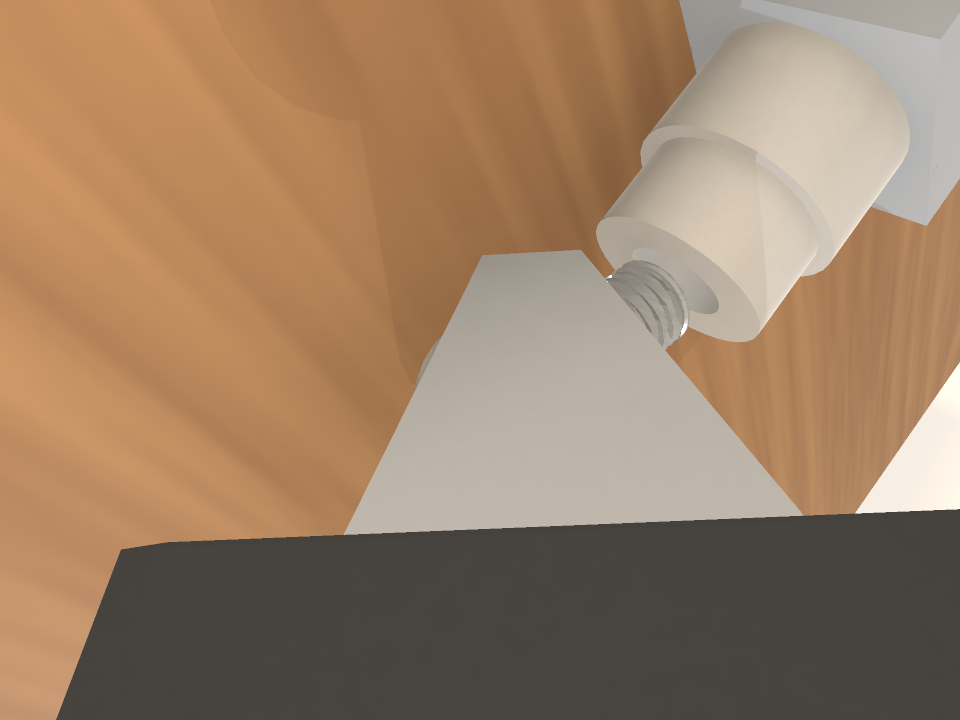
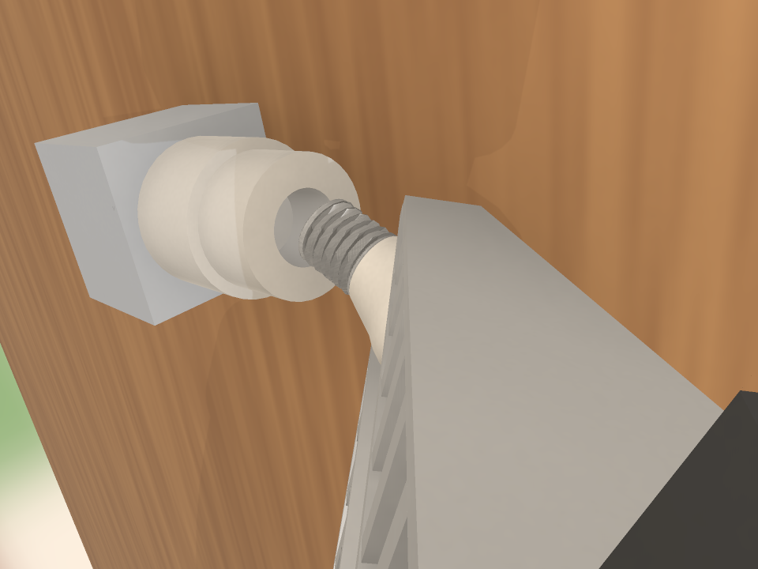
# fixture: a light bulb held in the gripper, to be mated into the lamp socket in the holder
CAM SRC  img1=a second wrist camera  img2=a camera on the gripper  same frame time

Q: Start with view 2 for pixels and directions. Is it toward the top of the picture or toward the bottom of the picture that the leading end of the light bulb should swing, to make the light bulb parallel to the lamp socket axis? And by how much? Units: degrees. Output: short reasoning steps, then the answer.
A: Leading end at (324, 229)
10 mm back along its center line: (368, 263)
If it were straight, that would be at (367, 237)
The difference has a component of 25.7 px toward the bottom of the picture
At about 6.62 px/mm, that's 25.7 / 6.62 = 3.9 mm
Its tail end leans asin(3.9 / 10) = 23° that way, so its leading end points toward the top of the picture
Answer: down, 23°
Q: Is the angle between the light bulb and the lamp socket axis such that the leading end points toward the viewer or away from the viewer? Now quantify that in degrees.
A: toward, 13°
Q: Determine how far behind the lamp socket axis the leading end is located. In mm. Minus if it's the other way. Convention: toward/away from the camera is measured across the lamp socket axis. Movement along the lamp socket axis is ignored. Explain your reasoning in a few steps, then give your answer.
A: View 2: leading end at (324, 229), lamp socket at (306, 227)
View 1: leading end at (653, 300), lamp socket at (674, 281)
Let g be the gap along the axis, d the offset away from view 2's camera, and s the offset downward in view 2
s ≈ -0.2 mm
In view 2 it looks 2.8 mm out along the axis: 0.64 g + 0.77 d = 2.8
In view 1 it looks 3.4 mm out along the axis: 0.93 g + 0.01 d - 0.36 s = 3.4
Solving: g = 3.6 mm, d = 0.7 mm
Answer: 0.7
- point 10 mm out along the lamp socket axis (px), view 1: (629, 342)
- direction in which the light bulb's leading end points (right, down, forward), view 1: [0.72, -0.49, 0.49]
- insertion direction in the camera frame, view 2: [-0.70, -0.17, 0.69]
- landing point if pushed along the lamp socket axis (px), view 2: (310, 227)
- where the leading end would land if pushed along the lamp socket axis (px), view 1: (669, 278)
